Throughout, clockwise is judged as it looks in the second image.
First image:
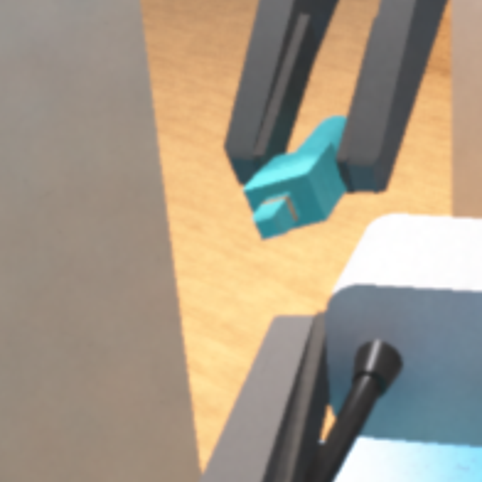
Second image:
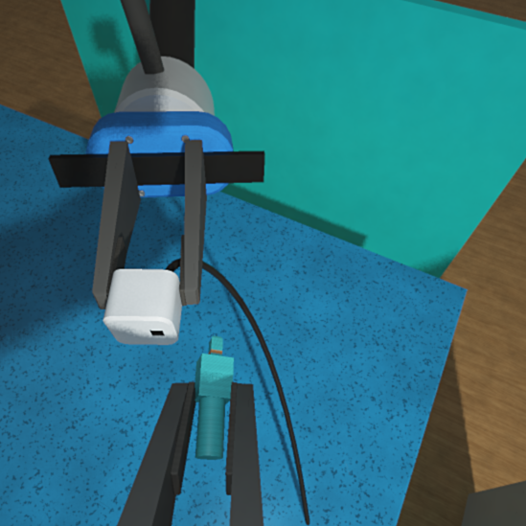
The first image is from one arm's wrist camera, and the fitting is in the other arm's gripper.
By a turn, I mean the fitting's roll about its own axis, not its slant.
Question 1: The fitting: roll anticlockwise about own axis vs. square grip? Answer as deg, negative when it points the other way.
-19
